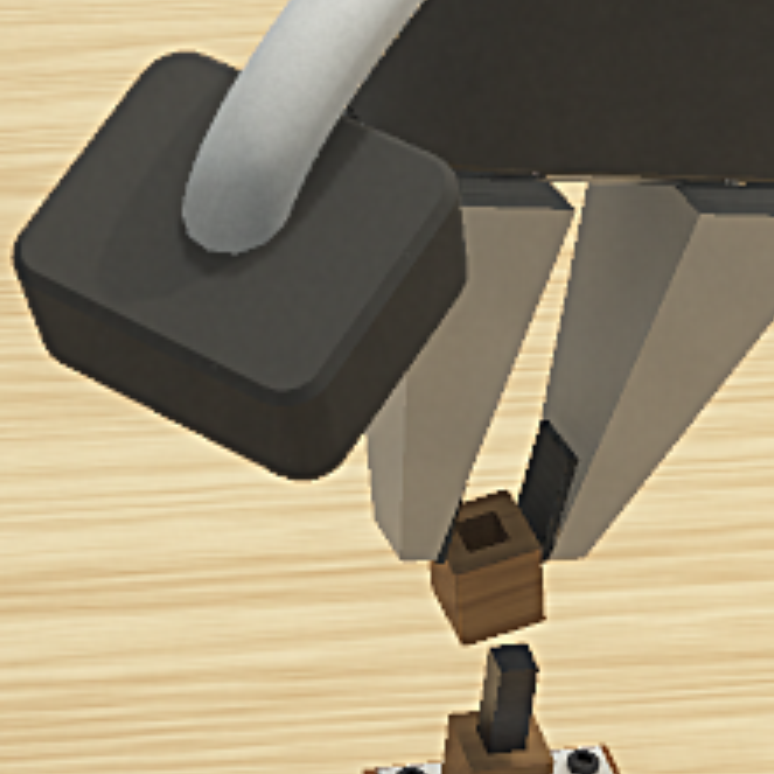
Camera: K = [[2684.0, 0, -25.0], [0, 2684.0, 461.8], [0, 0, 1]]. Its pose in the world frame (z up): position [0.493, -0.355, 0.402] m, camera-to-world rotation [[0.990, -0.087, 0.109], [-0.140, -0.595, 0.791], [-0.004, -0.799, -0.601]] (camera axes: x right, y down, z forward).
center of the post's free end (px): [513, 657]
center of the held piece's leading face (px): [488, 604]
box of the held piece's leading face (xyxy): [430, 561, 547, 648]
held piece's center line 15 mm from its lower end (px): [483, 549]
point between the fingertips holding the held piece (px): [477, 544]
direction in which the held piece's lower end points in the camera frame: [0.19, 0.70, 0.69]
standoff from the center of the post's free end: 9.8 mm
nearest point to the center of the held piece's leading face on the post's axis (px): [520, 616]
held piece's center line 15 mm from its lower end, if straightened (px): [497, 540]
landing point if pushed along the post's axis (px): [482, 645]
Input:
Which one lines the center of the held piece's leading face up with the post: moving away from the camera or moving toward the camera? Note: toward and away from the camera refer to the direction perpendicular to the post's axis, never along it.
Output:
toward
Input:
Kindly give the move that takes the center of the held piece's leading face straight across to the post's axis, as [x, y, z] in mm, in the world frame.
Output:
[4.8, -4.1, 0.0]
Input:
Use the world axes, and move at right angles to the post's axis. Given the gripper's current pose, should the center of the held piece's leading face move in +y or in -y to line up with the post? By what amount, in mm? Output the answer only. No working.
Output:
-y, 4.1 mm
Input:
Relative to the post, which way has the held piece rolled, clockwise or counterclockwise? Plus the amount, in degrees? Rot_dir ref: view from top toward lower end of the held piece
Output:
counterclockwise, 5 degrees
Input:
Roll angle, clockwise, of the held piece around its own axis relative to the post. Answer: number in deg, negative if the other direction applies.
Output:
-5
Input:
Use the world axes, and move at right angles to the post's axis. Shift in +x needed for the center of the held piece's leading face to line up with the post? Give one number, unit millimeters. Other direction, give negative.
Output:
4.8
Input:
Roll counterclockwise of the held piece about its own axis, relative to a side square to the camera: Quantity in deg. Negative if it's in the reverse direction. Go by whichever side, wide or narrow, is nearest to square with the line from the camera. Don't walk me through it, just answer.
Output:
18
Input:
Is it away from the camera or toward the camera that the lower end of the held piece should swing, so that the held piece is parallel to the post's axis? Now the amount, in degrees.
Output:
toward, 10 degrees
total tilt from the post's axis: 13 degrees
